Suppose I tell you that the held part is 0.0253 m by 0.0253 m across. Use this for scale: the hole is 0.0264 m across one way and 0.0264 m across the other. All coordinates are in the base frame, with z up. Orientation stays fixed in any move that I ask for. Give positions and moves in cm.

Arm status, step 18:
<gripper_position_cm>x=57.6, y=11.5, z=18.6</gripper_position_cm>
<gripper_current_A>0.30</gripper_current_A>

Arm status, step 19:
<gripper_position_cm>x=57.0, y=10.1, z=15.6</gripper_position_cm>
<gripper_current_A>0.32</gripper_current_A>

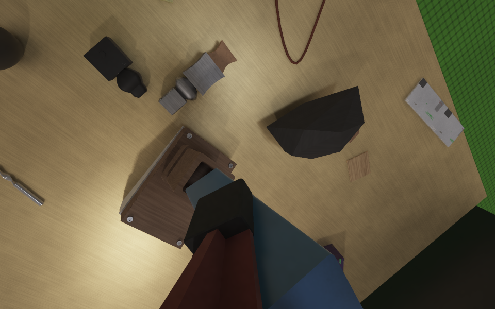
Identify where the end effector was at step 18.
x=57.6, y=11.5, z=18.6
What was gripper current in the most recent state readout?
0.32 A
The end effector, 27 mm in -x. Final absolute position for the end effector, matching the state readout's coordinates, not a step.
x=54.3, y=10.1, z=15.6
